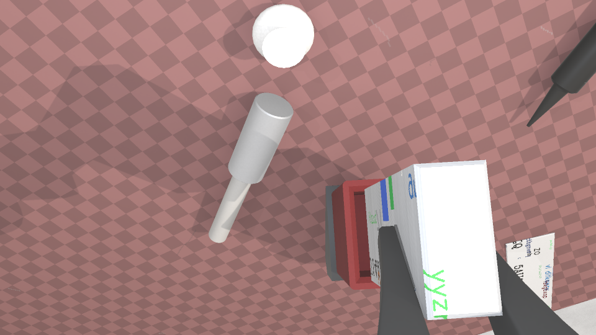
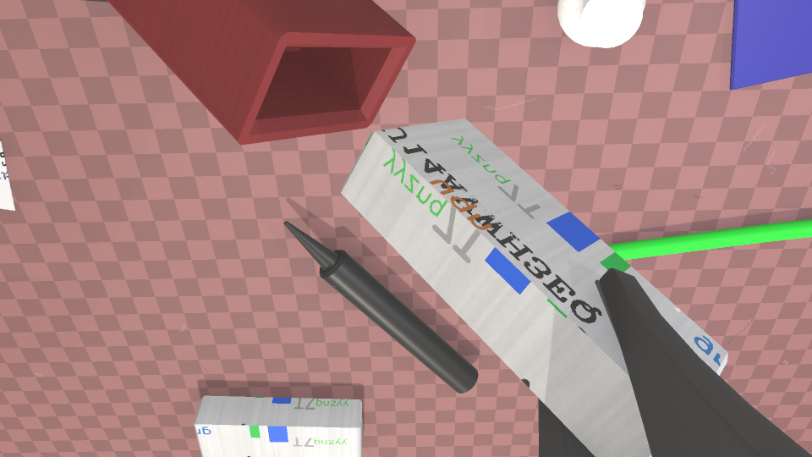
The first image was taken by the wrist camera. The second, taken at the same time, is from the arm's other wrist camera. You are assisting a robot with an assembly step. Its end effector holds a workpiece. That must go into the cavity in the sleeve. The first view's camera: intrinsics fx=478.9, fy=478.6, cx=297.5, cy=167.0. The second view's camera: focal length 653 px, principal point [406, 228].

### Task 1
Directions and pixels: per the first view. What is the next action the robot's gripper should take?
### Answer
It's lined up and straight, so guide it straight in.
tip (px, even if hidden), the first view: [388, 233]
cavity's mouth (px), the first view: [379, 232]
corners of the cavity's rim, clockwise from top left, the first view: [354, 191], [398, 188], [405, 275], [360, 277]
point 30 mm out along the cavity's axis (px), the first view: [397, 234]
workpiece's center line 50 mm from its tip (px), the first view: [434, 236]
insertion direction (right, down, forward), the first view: [-0.01, 0.12, 0.99]
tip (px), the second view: [403, 150]
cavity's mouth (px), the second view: [333, 87]
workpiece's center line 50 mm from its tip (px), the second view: [606, 343]
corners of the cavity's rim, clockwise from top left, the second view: [291, 52], [398, 53], [365, 114], [260, 126]
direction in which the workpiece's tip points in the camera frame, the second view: [-0.67, -0.67, 0.32]
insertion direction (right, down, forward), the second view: [-0.67, -0.67, 0.32]
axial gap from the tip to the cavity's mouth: 20.4 mm
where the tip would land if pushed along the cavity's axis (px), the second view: [335, 85]
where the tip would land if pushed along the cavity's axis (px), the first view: [377, 232]

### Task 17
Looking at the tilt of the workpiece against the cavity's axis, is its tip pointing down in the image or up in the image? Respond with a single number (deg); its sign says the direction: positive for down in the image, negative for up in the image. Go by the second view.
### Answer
0
